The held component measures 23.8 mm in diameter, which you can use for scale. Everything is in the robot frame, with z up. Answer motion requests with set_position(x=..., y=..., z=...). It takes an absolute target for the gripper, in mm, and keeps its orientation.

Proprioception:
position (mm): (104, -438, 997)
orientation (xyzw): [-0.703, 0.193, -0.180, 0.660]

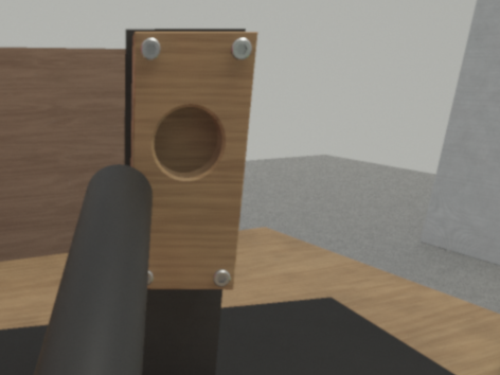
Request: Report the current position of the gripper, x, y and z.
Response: (104, -438, 997)
